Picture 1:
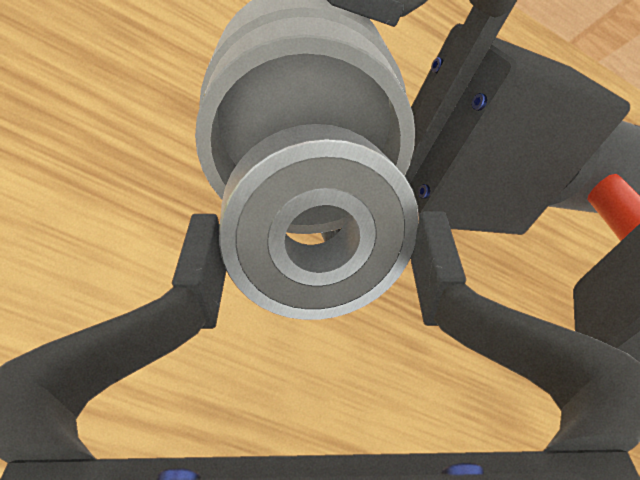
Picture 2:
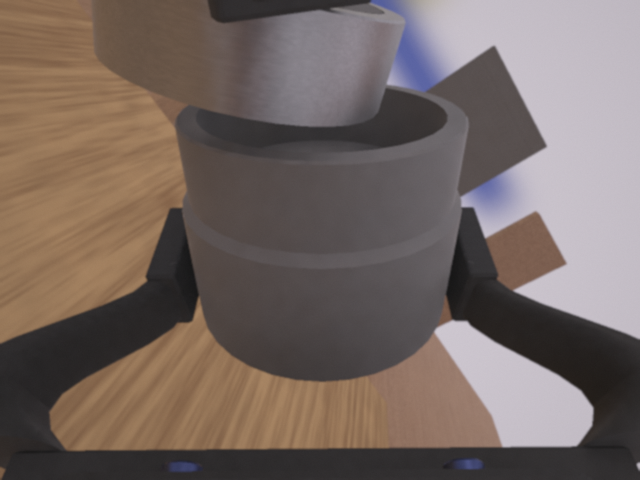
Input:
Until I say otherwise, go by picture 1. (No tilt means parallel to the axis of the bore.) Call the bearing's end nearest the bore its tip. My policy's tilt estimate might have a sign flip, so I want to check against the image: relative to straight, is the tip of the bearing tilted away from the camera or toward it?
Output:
The tip is tilted away from the camera.
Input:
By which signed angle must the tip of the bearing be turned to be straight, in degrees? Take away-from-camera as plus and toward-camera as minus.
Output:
-12°
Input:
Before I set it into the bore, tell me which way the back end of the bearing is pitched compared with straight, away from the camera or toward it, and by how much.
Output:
Toward the camera by 12°
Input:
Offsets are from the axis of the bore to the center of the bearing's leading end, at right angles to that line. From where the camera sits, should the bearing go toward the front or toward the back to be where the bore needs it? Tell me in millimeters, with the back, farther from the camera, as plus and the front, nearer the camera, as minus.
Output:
-13 mm
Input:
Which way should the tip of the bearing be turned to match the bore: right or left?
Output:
Right
